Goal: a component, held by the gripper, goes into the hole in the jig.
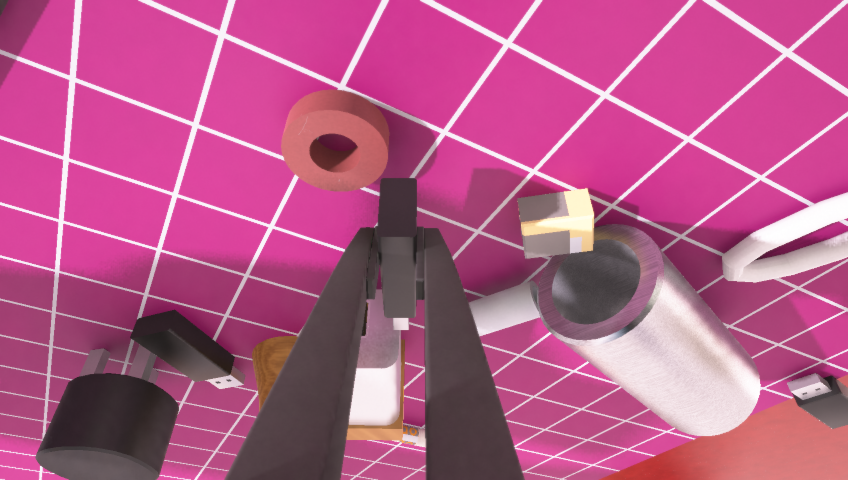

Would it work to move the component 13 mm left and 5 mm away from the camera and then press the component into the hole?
No. Tilt the component's tail end 4° away from the camera, pivoting on its tip. Then make that move, and slide it straight in.
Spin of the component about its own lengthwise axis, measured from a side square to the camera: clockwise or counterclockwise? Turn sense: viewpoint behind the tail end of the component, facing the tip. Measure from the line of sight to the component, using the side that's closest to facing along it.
Clockwise
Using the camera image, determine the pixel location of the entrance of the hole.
(359, 318)
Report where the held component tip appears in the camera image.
(401, 312)
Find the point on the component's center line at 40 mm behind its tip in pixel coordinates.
(398, 229)
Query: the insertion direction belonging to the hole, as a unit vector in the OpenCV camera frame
[-0.02, 0.65, 0.76]
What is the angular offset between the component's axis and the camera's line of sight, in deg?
30°
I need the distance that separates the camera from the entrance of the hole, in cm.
18.0 cm
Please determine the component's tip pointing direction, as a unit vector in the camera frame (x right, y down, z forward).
[-0.01, 0.60, 0.80]
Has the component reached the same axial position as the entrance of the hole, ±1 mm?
No
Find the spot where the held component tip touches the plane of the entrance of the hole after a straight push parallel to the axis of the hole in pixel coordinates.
(401, 328)
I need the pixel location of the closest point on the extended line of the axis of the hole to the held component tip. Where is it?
(357, 302)
